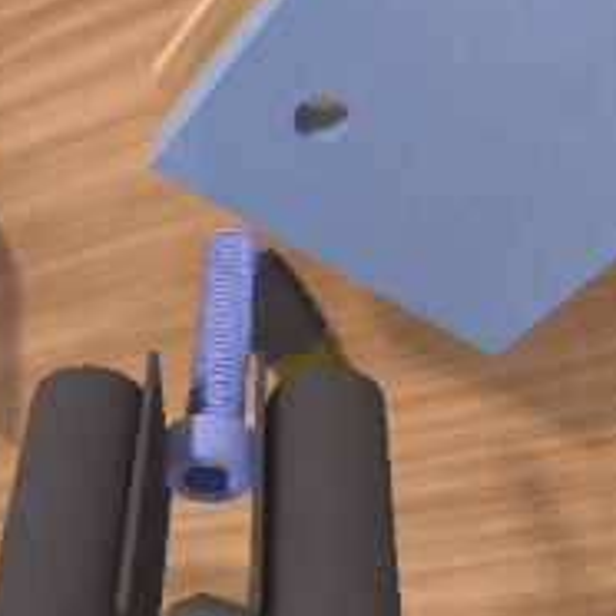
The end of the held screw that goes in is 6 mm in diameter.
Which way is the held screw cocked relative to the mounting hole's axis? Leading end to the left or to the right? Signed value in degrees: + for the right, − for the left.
+1.4
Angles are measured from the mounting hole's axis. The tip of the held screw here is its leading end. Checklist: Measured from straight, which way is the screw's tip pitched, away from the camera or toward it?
The tip is pitched 4.6° toward the camera.
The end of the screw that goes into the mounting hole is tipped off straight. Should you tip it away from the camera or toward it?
away
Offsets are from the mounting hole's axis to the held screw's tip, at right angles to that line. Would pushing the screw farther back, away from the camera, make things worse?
Yes
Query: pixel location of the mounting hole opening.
(321, 120)
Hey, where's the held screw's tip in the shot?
(232, 245)
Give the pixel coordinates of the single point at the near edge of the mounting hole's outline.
(323, 96)
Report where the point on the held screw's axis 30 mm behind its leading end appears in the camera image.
(209, 473)
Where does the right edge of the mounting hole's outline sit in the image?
(350, 121)
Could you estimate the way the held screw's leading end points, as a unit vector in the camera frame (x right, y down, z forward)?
[0.04, -0.76, 0.64]
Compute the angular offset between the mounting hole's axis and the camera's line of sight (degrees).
35.7°
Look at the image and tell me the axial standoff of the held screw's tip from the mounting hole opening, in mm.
18.0 mm
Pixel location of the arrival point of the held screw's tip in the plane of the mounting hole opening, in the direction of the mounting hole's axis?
(240, 146)
